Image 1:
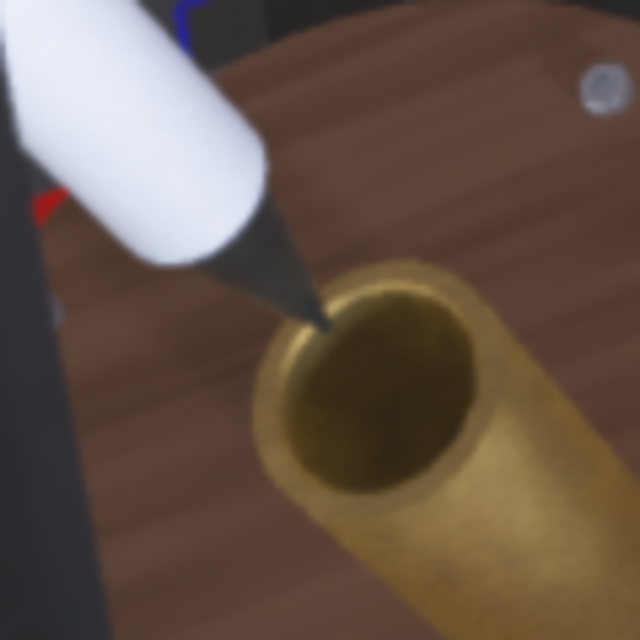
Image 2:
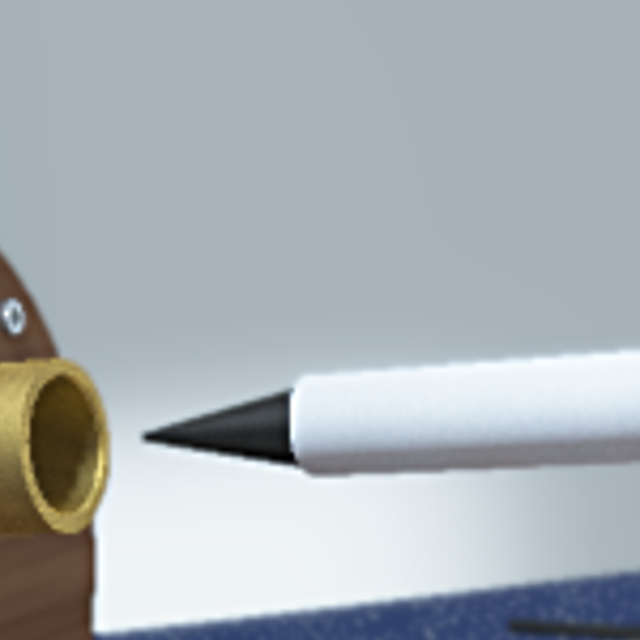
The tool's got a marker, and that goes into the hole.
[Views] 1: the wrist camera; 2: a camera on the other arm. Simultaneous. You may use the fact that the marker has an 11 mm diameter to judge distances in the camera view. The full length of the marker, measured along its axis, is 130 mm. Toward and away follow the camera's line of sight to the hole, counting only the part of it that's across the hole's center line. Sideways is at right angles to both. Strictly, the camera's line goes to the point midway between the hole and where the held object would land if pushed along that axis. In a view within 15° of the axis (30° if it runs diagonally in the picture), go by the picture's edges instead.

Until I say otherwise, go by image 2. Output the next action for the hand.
It's lined up and straight, so push it straight in.
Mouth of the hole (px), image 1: (375, 386)
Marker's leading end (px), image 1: (325, 326)
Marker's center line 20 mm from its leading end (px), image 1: (196, 193)
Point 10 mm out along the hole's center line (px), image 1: (317, 327)
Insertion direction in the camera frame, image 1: [0.45, 0.59, 0.67]
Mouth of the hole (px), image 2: (67, 445)
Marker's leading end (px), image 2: (142, 437)
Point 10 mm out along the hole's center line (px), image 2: (142, 441)
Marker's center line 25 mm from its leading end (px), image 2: (345, 425)
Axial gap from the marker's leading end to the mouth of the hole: 1.0 cm
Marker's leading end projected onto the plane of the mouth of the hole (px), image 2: (63, 442)
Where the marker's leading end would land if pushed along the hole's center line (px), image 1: (386, 388)
